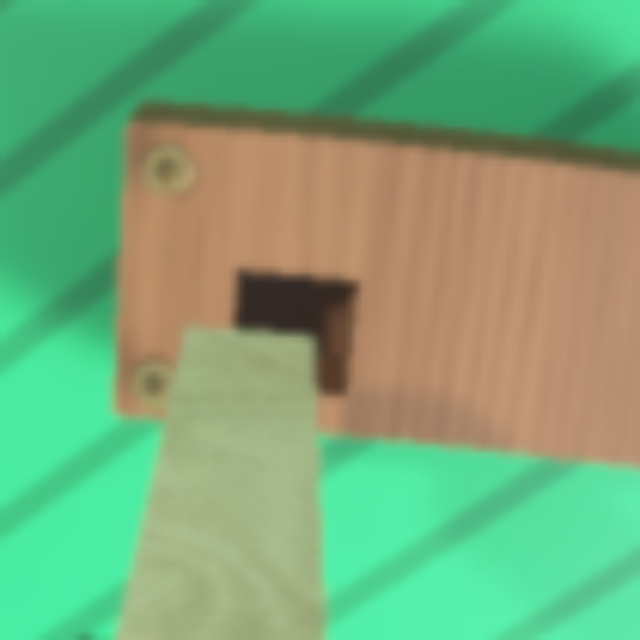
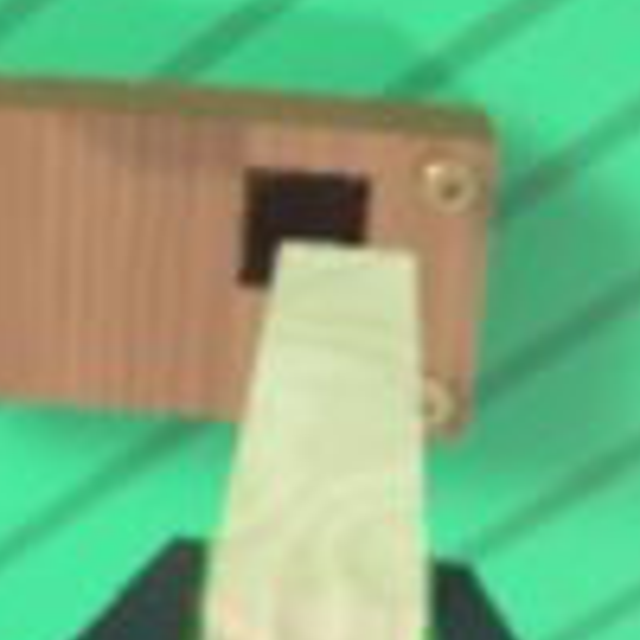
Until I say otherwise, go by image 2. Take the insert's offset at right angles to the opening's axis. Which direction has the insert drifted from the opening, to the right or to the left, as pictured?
It has drifted to the right.
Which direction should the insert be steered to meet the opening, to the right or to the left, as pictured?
It should be steered to the left.
